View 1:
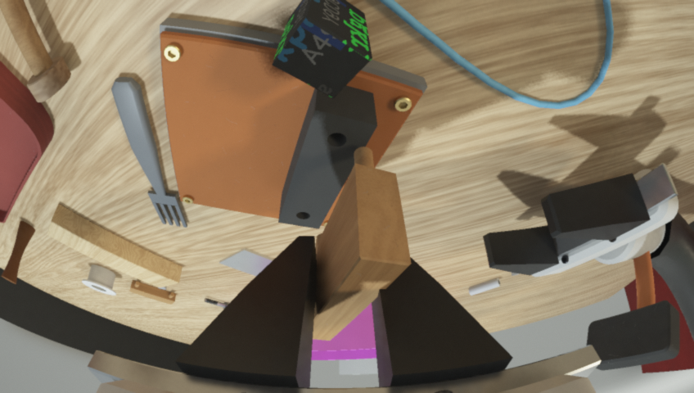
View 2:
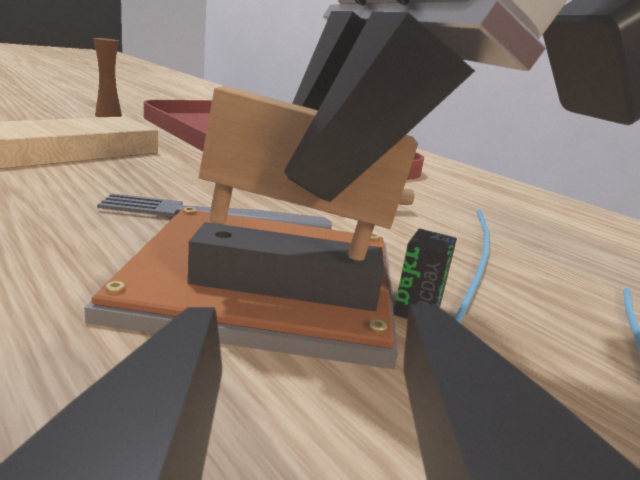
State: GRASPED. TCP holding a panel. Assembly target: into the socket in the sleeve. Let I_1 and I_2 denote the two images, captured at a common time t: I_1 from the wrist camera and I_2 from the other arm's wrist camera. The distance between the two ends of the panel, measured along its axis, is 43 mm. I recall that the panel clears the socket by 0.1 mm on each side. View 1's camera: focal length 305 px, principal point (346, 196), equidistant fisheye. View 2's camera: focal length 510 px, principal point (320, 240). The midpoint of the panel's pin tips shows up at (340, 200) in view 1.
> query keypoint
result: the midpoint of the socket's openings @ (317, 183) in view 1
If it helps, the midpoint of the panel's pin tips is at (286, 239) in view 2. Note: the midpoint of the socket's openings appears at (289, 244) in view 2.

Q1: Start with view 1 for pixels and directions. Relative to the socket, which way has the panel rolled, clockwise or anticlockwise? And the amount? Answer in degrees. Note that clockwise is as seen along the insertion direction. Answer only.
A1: 1 deg anticlockwise

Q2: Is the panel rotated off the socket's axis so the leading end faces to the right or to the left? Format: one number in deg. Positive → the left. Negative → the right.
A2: 0

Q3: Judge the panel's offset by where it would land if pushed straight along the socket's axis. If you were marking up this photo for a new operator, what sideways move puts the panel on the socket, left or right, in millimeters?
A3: Left, 8.6 mm

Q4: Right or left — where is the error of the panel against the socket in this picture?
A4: Right

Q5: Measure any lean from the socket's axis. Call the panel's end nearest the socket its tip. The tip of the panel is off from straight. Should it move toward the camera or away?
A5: toward

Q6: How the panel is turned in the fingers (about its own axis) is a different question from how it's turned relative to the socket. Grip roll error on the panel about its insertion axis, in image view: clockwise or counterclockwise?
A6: clockwise

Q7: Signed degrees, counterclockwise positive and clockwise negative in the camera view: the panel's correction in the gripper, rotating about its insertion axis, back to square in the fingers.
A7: 18°

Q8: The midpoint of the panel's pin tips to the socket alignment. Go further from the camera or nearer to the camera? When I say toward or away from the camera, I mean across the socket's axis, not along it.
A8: nearer

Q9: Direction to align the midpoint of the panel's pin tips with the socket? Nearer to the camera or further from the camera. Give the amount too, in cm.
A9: 0.28 cm nearer

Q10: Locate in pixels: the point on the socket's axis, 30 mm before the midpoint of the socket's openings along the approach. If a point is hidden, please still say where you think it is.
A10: (313, 260)

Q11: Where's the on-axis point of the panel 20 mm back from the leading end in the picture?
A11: (340, 247)

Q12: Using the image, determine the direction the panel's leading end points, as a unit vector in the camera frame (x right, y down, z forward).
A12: [-0.02, -0.74, 0.67]

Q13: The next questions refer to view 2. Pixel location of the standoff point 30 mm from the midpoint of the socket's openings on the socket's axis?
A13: (298, 161)

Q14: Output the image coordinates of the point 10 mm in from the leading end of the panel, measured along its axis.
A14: (293, 211)

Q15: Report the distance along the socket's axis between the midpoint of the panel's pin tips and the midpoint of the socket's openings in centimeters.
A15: 0.54 cm

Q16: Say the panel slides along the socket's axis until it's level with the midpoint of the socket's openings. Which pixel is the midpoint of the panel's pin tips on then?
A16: (285, 254)

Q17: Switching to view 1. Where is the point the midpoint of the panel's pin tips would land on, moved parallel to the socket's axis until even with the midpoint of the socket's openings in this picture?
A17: (340, 188)
